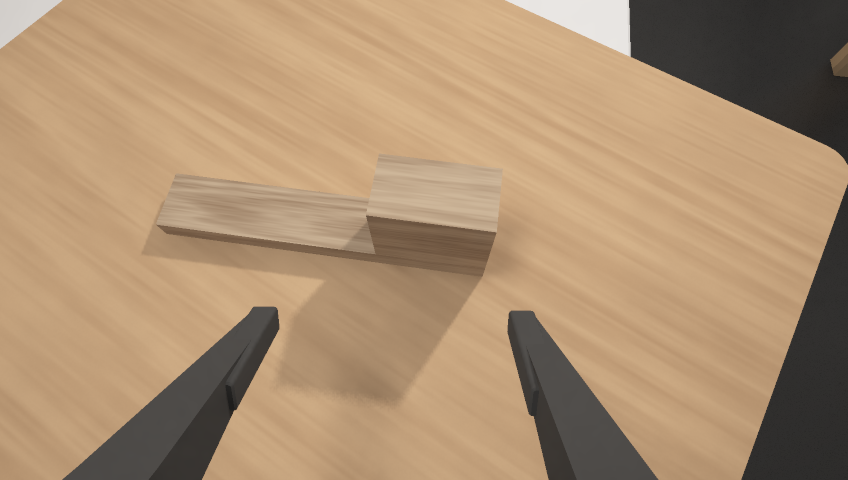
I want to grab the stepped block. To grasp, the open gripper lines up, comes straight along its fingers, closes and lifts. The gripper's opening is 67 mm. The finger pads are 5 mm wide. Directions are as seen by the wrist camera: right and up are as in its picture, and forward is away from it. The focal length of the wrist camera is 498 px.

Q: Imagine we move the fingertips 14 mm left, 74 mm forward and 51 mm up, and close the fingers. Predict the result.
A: A finger hits the stepped block on the way in.
